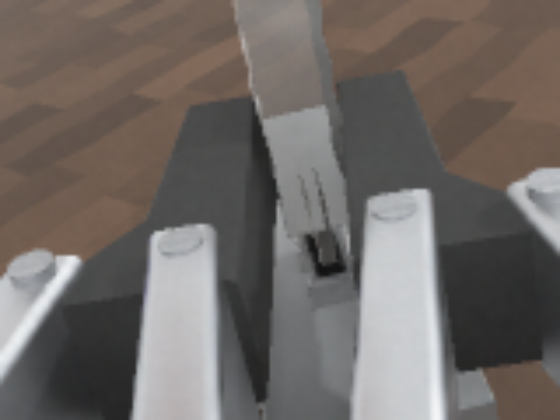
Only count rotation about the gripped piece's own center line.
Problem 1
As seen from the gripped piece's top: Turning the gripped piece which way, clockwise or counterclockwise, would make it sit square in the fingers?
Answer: clockwise

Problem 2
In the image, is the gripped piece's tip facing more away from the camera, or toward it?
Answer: away

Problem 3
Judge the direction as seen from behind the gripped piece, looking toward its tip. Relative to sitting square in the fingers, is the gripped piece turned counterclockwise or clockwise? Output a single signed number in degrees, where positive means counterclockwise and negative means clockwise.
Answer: +9
